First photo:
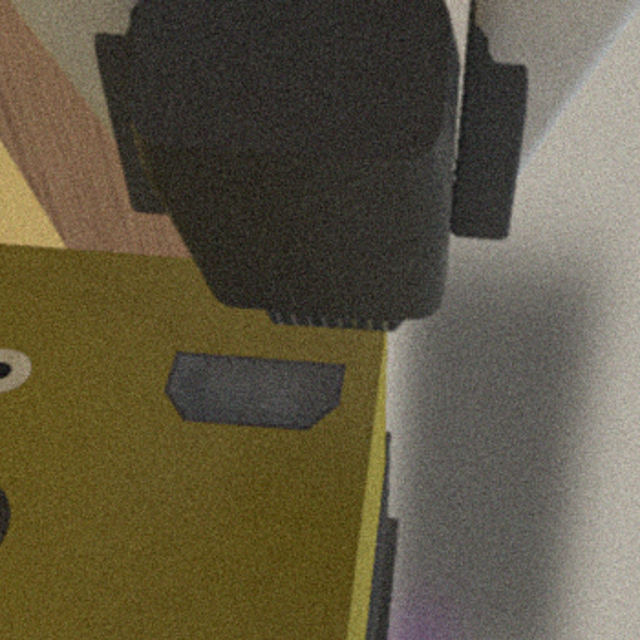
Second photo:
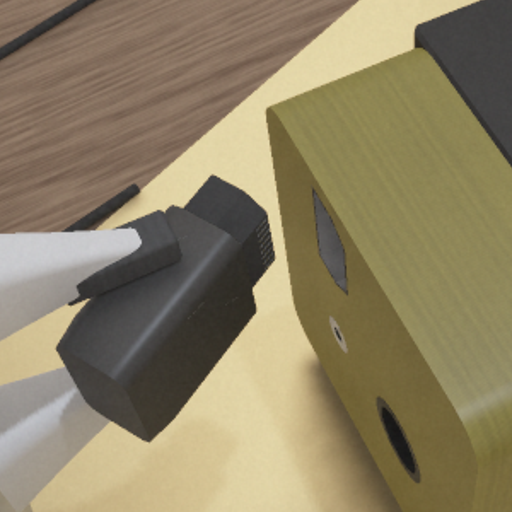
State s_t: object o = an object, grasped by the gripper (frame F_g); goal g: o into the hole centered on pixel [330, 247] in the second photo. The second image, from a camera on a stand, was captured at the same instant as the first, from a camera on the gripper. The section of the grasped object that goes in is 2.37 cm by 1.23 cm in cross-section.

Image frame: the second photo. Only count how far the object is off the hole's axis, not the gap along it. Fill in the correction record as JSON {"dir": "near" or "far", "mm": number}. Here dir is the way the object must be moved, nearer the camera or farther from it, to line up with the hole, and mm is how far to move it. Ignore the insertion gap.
{"dir": "far", "mm": 7.4}
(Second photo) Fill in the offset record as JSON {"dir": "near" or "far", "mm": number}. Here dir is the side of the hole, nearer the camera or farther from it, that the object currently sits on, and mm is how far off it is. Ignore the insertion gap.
{"dir": "near", "mm": 7.4}
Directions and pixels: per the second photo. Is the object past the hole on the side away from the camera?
No
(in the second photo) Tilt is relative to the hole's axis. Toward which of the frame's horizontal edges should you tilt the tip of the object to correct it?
Toward the bottom edge
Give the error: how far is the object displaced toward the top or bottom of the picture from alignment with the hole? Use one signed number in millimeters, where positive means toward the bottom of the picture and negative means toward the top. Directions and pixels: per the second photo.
-11.3 mm
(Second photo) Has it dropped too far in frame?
No
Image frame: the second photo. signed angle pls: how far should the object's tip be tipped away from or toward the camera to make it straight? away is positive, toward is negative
-16°
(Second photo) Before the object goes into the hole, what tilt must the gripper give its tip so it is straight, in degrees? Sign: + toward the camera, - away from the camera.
+16°
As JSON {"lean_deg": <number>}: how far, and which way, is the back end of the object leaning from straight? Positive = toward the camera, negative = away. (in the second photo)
{"lean_deg": 16}
